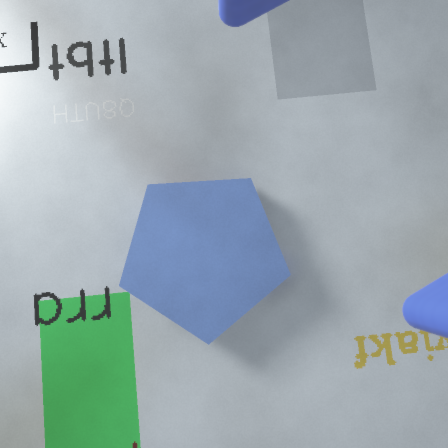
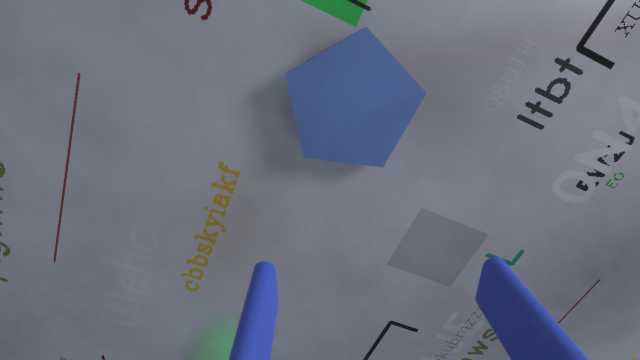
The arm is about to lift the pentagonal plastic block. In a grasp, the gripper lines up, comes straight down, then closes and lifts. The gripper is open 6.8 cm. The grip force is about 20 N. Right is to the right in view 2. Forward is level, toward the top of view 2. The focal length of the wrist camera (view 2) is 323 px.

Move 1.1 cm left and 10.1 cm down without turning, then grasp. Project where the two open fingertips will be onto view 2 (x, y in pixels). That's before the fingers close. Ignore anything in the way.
(278, 172) and (386, 170)

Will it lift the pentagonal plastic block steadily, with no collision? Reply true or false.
false
